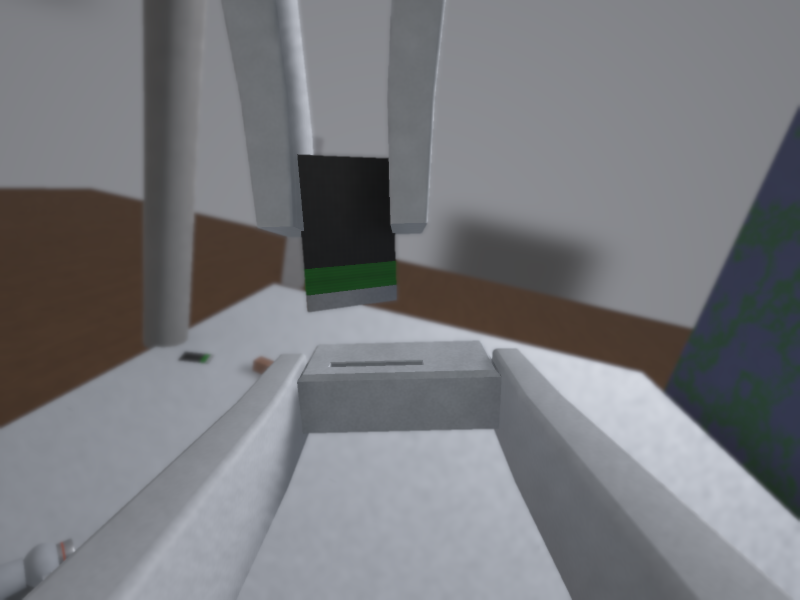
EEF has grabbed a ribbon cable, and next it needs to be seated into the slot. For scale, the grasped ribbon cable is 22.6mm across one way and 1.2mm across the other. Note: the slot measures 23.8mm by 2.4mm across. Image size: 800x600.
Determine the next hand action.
Roll the ribbon cable 27° clockwise, as seen from its back end. Shift the ribbon cable 5 mm to the right and 2 mm away from the viewer. Then slide it straight in.
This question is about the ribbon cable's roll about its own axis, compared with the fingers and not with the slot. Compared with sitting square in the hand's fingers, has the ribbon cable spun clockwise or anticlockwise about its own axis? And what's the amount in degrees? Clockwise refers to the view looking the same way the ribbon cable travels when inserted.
27° anticlockwise
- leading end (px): (354, 305)
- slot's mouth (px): (376, 363)
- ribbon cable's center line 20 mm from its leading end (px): (350, 221)
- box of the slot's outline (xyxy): [329, 360, 422, 366]
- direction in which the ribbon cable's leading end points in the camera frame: [0.02, 0.97, 0.25]
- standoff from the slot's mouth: 16 mm
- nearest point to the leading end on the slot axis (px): (373, 302)
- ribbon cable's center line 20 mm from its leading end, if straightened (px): (348, 221)
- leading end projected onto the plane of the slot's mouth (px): (358, 367)
